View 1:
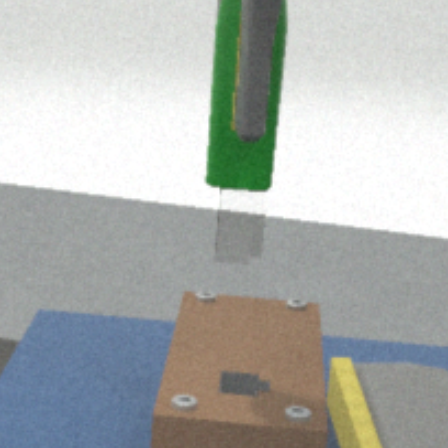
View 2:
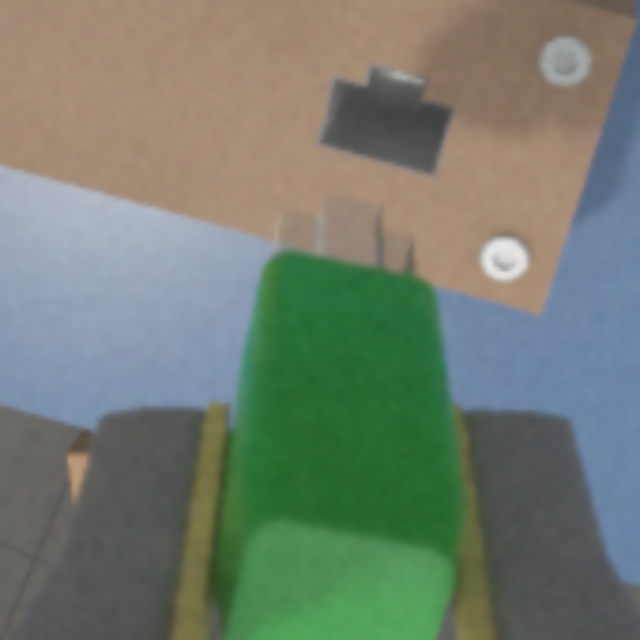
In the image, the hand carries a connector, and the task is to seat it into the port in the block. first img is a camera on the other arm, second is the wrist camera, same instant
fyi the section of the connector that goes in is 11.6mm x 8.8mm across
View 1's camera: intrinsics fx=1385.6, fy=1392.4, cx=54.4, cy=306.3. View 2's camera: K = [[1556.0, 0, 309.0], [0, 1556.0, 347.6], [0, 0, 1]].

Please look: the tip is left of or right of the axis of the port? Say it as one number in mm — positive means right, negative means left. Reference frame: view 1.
-3.5
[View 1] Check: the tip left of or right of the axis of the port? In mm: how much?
left, 3.5 mm
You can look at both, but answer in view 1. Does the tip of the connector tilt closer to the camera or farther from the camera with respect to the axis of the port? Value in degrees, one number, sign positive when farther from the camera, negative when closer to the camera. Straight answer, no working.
9
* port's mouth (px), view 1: (239, 383)
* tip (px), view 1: (233, 250)
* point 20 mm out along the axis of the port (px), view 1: (247, 287)
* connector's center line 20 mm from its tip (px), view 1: (241, 153)
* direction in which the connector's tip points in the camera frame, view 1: [-0.02, 0.90, 0.44]
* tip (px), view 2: (338, 255)
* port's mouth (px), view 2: (384, 126)
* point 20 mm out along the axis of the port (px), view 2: (358, 191)
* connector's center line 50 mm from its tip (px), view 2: (337, 598)
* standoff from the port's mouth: 27.2 mm
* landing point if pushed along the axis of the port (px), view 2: (377, 158)
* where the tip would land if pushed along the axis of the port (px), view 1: (221, 381)
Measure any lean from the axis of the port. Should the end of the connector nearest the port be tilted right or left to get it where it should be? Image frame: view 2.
right
